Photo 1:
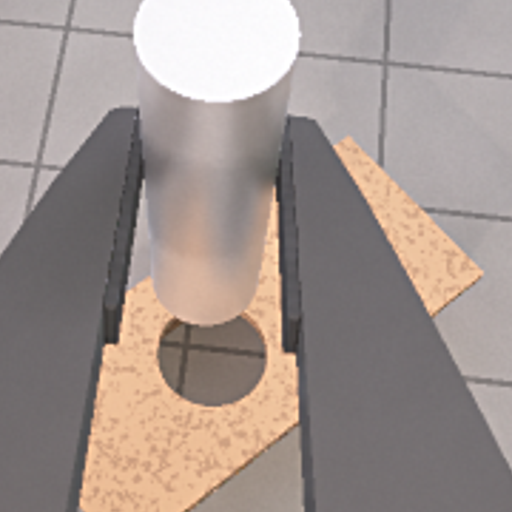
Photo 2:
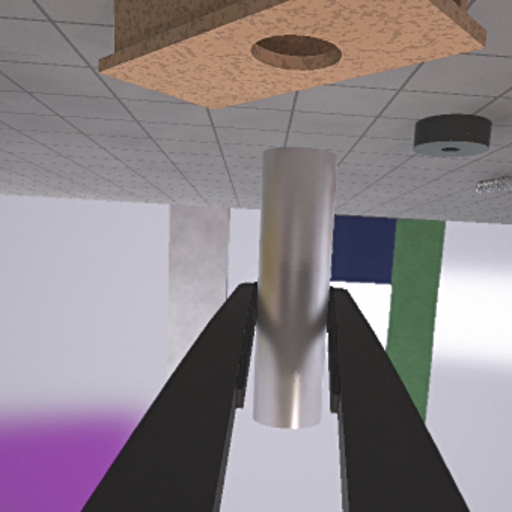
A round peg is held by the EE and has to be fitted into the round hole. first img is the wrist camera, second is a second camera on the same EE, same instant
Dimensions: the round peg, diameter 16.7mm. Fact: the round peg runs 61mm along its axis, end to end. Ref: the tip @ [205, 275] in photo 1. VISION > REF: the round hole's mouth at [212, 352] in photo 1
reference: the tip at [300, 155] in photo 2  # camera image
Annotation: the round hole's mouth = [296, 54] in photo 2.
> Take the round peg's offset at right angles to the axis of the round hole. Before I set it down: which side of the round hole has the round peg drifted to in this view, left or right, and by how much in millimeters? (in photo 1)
Left, 2.0 millimeters
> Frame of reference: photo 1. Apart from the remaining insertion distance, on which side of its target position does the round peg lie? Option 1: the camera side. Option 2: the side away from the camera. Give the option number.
2
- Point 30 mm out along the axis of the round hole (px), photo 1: [218, 282]
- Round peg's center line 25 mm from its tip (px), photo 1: [208, 198]
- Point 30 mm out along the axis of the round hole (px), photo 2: [288, 205]
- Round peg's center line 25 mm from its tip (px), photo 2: [294, 269]
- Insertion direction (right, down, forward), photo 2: [0.05, -0.98, -0.18]
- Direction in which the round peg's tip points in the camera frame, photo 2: [0.05, -0.98, -0.18]
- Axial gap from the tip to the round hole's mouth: 18.5 mm
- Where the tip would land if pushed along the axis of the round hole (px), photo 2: [305, 65]
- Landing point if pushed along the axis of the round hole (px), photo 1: [202, 318]
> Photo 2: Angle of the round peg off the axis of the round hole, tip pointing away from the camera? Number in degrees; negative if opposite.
0
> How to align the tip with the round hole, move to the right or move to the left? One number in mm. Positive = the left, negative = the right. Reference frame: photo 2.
2.0
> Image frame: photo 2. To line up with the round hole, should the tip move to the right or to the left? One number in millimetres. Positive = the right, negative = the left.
-2.0
